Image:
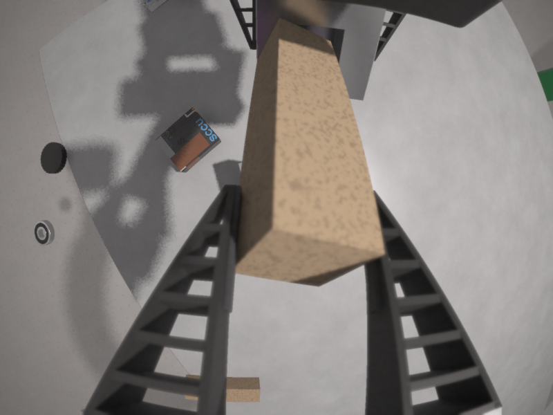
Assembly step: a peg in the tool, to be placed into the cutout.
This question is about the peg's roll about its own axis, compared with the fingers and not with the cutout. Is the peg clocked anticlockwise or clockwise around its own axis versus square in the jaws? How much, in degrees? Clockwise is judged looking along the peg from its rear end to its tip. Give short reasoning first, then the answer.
Across its tip, its midline runs from (267, 40) to (316, 62)
Square in the fingers, that would run from (265, 50) to (320, 52)
So it's rolled about 24° clockwise
=> clockwise, 24 deg
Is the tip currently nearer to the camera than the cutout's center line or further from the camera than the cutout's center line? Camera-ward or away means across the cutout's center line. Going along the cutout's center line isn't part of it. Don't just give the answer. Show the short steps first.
Tip at (292, 51), cutout at (309, 53)
Gap along the axis ≈ 0.8 mm
Pushed straight in, it lands at (292, 50)
Its miss has a component of 3.8 px nearer to the camera
Scale that way ≈ 1.78 px/mm
Offset = 3.8 / 1.78 = 2.1 mm
=> nearer
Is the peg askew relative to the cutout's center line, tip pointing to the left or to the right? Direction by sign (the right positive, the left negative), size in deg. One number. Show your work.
Tip at (292, 51)
50 mm back along its center line: (296, 110)
If it were straight, that would be at (292, 107)
The difference has a component of 3.7 px to the right
At about 2.88 px/mm, that's 3.7 / 2.88 = 1.3 mm
Its rear end leans asin(1.3 / 50) = 1° that way, so its tip points to the left
=> -1
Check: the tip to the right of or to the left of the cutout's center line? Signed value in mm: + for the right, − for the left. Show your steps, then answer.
Tip at (292, 51), cutout at (309, 53)
Gap along the axis ≈ 0.8 mm
Pushed straight in, it lands at (292, 50)
Its miss has a component of 16.6 px to the left
Scale that way ≈ 2.04 px/mm
Offset = 16.6 / 2.04 = 8.1 mm
=> -8.1
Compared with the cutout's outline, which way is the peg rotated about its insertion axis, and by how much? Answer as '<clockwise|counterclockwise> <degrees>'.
clockwise 23
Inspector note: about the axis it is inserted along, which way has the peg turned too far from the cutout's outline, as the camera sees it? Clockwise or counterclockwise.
clockwise
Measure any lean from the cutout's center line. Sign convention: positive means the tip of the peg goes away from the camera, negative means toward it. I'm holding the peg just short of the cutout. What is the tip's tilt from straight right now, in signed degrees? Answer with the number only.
-2
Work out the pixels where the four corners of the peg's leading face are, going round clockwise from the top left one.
(279, 17), (330, 41), (304, 81), (256, 62)
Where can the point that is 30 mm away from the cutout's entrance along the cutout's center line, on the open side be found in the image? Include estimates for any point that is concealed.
(313, 82)
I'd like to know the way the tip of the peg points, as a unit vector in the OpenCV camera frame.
[0.03, -0.85, 0.52]
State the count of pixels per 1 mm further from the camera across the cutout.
1.8
